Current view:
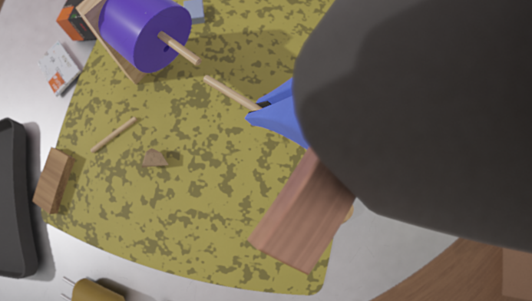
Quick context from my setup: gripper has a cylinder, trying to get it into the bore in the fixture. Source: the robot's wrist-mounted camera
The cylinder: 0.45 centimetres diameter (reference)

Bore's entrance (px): (166, 48)
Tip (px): (204, 77)
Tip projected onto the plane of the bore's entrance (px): (166, 48)
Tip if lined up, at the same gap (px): (205, 78)
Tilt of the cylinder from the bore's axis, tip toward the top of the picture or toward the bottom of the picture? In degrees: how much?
6.0° down
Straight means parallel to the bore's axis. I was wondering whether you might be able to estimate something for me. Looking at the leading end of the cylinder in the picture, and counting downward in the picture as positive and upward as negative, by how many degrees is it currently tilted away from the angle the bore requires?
+6.0°
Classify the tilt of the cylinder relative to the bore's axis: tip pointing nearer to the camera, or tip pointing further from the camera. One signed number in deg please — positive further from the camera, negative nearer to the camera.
4.2
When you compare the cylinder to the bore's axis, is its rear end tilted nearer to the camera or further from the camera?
Nearer
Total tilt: 7.3°
